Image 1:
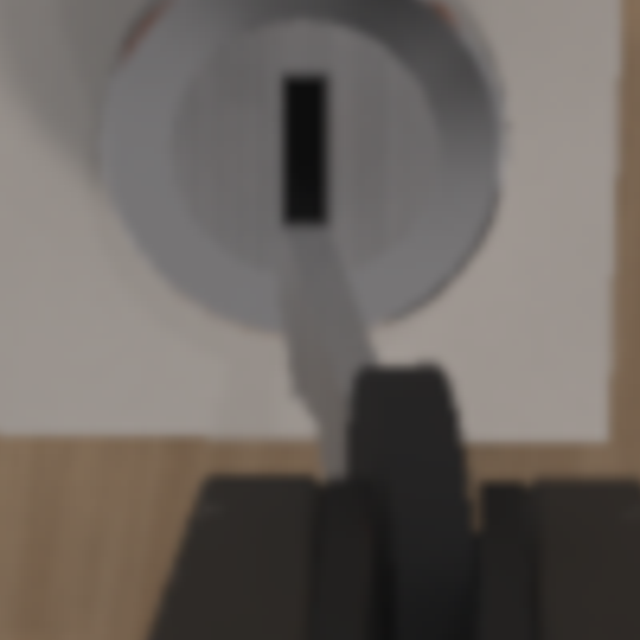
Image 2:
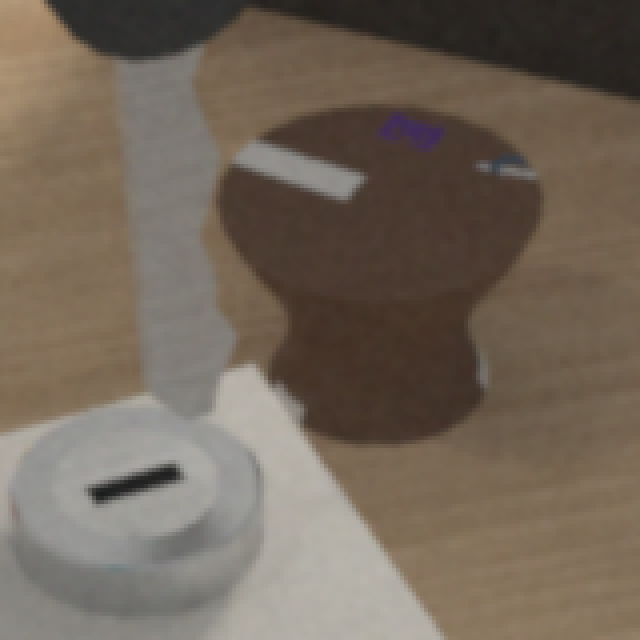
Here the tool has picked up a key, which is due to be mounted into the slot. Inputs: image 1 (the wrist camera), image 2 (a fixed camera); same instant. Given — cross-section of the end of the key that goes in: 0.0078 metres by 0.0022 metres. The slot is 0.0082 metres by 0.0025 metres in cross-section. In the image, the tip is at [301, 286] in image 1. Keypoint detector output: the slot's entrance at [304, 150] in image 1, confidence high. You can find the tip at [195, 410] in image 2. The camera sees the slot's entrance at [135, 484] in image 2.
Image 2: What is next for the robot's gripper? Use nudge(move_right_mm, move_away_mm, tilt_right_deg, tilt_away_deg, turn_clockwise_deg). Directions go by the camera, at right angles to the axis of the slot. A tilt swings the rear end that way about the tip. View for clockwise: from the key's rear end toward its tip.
nudge(-5.1, -2.0, 3, -7, 0)
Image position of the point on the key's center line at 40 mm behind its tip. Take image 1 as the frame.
[398, 570]
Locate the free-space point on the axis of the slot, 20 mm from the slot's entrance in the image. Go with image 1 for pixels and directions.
[292, 265]
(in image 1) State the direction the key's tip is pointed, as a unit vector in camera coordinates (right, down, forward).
[-0.19, -0.36, 0.91]
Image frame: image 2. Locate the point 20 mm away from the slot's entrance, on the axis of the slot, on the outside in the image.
[128, 293]
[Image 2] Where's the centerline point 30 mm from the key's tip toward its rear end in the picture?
[167, 89]
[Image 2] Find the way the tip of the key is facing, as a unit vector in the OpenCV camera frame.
[0.09, 0.82, 0.56]
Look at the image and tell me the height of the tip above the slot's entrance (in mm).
6.0 mm
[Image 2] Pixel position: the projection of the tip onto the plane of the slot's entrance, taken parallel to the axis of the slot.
[196, 466]
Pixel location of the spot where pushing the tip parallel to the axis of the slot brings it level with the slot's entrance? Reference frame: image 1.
[304, 252]
